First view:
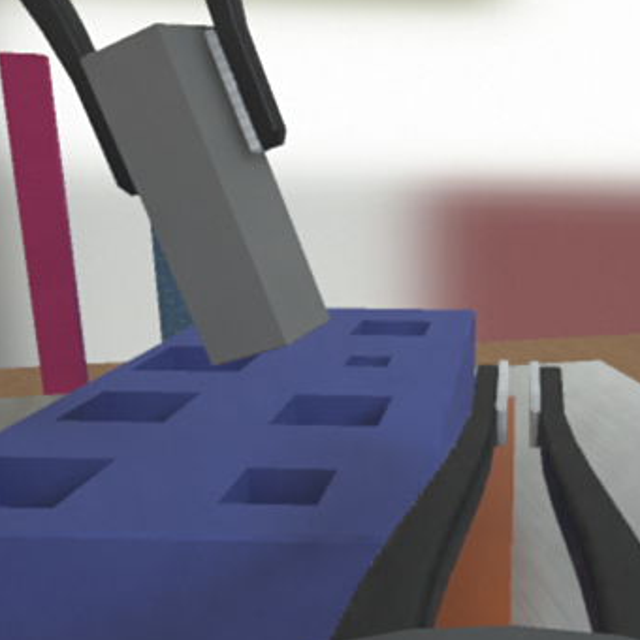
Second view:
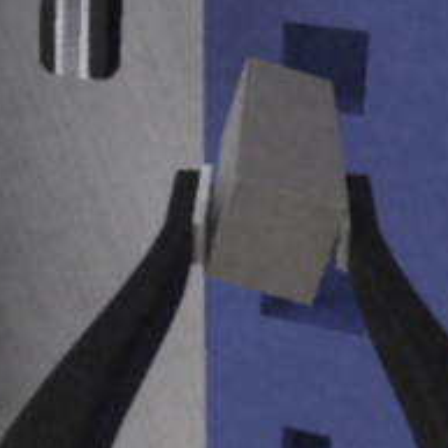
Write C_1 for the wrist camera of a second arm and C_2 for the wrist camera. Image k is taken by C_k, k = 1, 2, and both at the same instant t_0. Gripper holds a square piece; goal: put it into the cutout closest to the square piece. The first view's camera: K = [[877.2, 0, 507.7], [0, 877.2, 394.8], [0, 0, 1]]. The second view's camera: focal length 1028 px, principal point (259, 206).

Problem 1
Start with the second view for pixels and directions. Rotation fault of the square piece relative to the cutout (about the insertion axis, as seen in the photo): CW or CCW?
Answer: CW
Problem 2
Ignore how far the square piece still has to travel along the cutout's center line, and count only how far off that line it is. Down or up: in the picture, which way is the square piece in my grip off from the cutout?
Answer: up
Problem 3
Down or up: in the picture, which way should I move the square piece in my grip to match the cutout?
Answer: down
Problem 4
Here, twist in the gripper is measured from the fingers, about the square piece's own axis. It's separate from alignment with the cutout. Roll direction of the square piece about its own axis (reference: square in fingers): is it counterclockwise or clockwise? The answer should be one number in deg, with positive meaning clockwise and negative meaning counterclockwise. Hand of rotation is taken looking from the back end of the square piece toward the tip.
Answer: +16
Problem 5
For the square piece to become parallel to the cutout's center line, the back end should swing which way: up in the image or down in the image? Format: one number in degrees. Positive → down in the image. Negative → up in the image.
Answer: 0
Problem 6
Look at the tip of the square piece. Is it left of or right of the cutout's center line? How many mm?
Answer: Left, 0.5 mm
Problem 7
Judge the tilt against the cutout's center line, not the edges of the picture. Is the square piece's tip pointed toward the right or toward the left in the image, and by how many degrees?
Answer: Toward the left, 19°
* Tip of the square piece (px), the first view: (273, 343)
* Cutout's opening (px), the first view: (280, 485)
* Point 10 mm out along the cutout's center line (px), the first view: (277, 430)
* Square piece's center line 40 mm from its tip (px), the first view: (173, 98)
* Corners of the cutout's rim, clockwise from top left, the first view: (247, 467), (337, 469), (317, 505), (216, 503)
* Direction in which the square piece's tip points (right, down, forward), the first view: [0.31, 0.91, 0.26]
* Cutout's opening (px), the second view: (323, 69)
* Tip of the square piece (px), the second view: (276, 108)
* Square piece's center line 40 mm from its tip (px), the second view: (274, 213)
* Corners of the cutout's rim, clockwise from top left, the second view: (283, 21), (369, 31), (363, 116), (280, 104)
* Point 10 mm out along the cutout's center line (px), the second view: (307, 85)
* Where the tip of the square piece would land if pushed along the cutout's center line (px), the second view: (321, 64)
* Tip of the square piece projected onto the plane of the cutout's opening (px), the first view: (282, 487)
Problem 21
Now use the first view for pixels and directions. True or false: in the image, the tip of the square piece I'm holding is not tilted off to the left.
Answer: True
